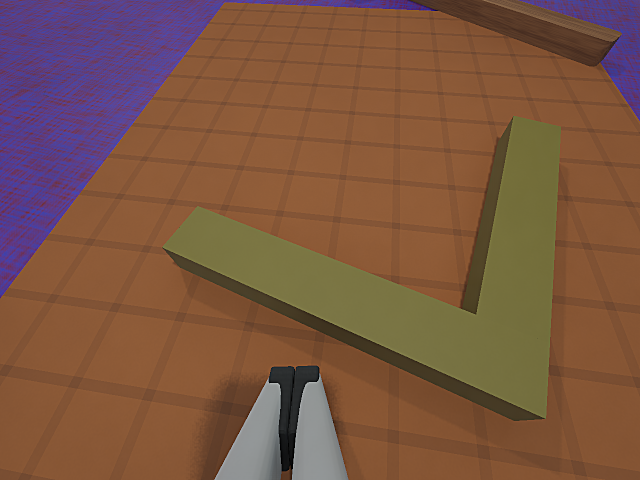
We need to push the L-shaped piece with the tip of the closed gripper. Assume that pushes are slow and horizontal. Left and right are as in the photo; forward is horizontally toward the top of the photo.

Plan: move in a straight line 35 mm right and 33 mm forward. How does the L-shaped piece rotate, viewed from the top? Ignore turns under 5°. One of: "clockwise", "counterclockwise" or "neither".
neither

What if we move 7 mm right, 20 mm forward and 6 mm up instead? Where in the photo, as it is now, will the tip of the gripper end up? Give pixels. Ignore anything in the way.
(316, 319)
